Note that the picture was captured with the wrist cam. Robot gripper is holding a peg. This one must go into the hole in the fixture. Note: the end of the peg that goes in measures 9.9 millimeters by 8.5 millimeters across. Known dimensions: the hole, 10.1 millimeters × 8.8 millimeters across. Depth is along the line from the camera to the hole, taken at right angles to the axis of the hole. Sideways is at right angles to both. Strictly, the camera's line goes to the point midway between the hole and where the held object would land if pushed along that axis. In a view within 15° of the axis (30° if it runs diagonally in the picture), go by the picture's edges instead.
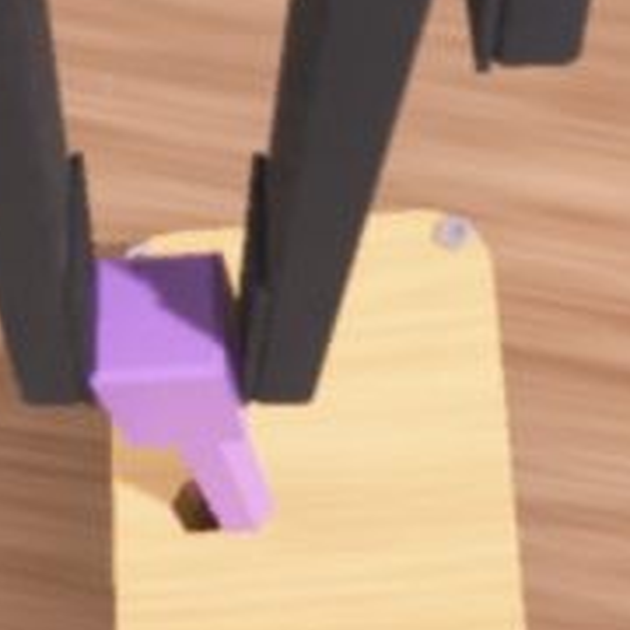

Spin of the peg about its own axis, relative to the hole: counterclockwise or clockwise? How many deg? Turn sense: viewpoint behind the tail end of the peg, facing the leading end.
Clockwise, 2 deg
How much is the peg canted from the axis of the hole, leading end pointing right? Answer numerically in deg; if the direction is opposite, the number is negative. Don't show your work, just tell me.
1
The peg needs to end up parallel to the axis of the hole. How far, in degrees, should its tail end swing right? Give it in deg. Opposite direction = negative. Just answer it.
1
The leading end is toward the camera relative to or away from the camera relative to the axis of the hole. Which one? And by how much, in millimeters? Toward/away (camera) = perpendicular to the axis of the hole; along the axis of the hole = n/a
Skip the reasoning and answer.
Toward, 3.2 mm
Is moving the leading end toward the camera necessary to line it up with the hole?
No
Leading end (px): (242, 506)
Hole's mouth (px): (201, 506)
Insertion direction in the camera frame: [0.15, 0.24, 0.96]
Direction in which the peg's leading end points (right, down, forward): [0.16, 0.23, 0.96]
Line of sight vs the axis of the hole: 17 deg
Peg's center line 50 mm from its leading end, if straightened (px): (202, 399)
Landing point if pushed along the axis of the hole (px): (243, 509)
